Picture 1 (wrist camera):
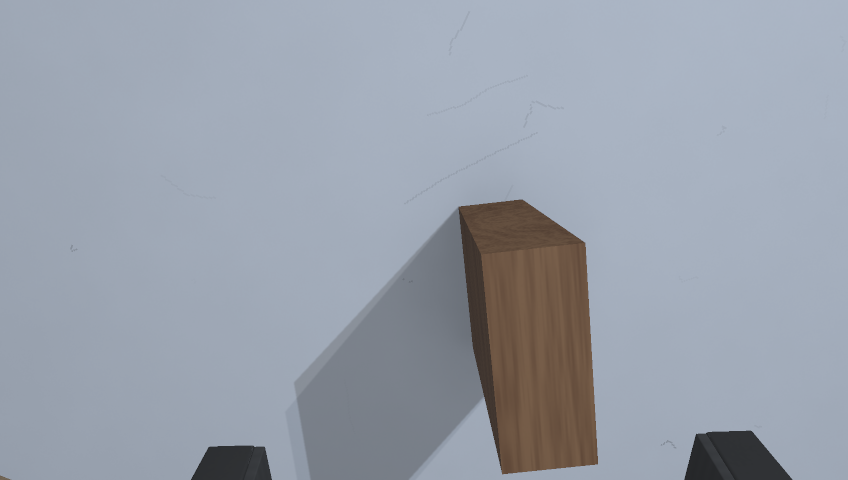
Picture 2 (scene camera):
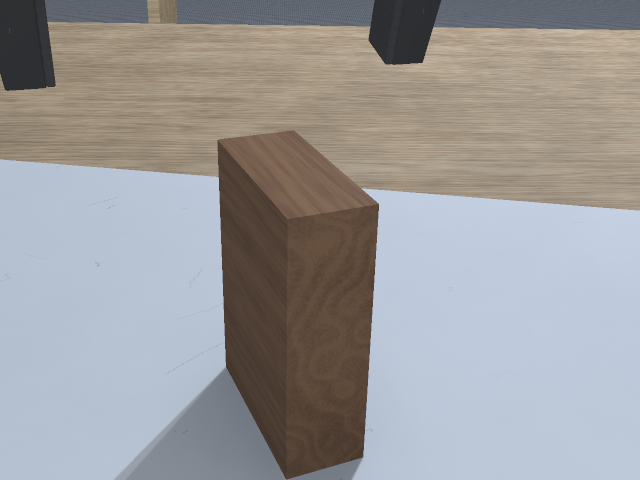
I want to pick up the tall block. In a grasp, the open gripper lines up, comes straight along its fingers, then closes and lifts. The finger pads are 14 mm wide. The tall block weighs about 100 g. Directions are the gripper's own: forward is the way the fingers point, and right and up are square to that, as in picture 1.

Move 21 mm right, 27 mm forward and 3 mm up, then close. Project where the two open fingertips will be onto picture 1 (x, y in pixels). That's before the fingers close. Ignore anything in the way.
[378, 370] and [728, 359]

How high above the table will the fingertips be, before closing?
104 mm

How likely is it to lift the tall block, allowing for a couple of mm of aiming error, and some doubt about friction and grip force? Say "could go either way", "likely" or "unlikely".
unlikely

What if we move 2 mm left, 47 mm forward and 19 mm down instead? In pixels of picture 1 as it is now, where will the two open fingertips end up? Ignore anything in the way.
[310, 389] and [602, 380]
